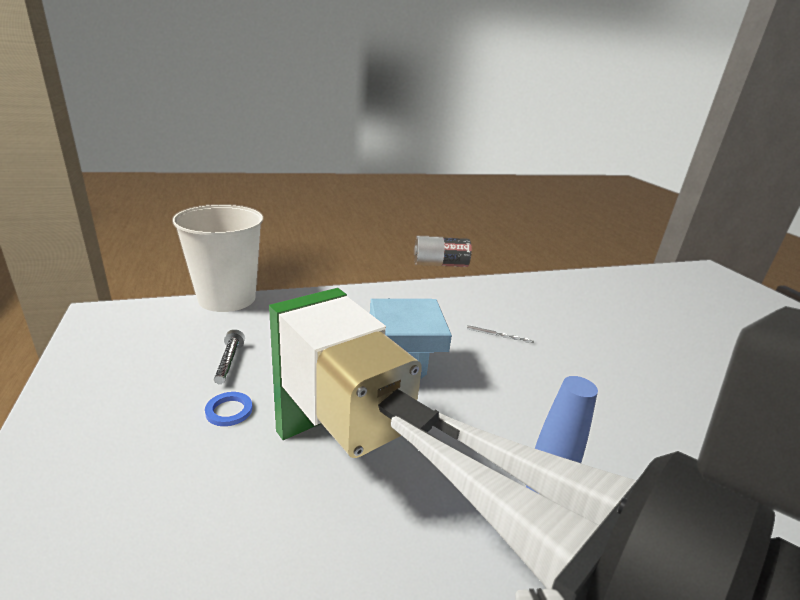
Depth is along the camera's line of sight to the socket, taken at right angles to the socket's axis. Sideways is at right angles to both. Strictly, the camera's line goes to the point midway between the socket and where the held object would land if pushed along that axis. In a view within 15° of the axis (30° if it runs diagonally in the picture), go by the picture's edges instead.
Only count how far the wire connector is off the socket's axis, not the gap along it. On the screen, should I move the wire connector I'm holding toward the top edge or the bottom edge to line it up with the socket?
top
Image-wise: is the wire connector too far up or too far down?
Too far down
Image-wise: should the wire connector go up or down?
Up
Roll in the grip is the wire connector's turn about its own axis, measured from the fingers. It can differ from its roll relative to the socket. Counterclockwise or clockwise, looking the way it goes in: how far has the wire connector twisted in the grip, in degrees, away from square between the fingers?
counterclockwise, 28 degrees
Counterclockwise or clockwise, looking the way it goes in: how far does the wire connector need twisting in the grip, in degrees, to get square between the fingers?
clockwise, 28 degrees
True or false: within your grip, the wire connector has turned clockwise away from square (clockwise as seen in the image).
False
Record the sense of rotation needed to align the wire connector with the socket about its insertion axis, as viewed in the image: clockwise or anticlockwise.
clockwise
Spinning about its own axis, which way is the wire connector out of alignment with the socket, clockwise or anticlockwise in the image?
It's out anticlockwise.
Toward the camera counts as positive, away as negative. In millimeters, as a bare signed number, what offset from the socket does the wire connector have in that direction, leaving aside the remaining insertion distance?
-3.6
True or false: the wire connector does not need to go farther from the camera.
True
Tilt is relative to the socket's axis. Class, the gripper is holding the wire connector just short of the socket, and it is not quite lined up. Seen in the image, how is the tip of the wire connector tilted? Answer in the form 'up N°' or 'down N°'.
down 8°
